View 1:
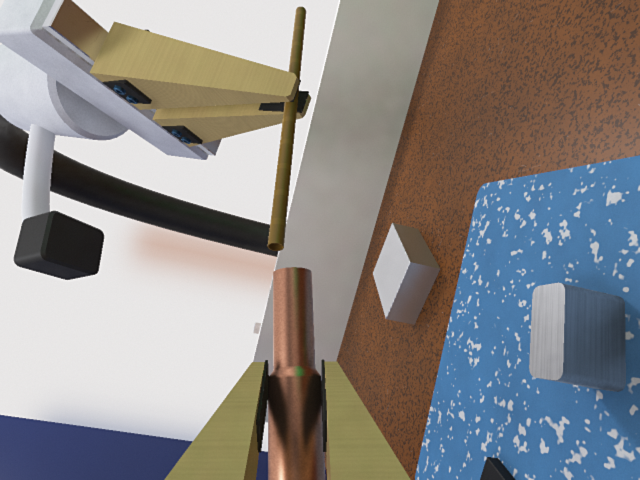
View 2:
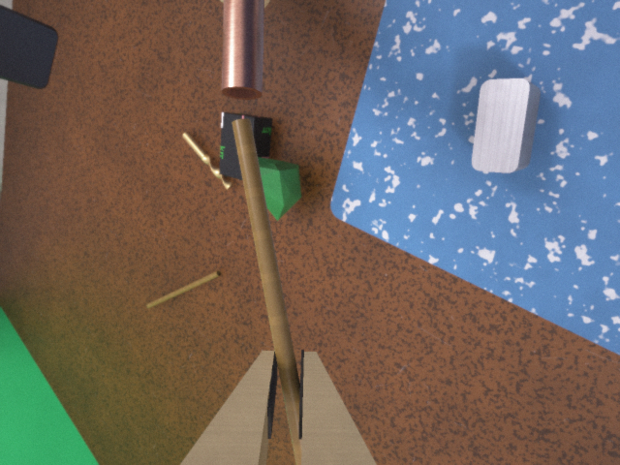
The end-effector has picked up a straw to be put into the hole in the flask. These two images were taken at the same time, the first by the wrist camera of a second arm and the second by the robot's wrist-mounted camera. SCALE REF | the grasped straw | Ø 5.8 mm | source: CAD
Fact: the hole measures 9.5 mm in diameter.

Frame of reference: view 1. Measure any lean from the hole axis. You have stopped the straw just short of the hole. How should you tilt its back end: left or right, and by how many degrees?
Left, 5°
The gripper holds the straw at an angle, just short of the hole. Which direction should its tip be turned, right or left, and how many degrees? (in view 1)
Right, 5 degrees
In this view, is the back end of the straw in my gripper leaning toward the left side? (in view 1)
No
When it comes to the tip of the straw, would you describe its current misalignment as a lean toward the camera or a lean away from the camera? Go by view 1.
Toward
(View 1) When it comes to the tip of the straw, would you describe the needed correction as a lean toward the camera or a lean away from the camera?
Away
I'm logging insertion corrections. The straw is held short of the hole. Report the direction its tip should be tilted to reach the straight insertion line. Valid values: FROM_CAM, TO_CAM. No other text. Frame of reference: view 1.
FROM_CAM
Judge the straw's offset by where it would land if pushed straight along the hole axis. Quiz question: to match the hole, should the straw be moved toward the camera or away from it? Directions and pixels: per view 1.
Toward it
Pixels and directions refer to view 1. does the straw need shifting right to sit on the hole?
yes
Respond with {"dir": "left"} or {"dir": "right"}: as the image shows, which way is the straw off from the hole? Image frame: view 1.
{"dir": "left"}
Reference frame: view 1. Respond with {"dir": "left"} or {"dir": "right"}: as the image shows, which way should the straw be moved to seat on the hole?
{"dir": "right"}
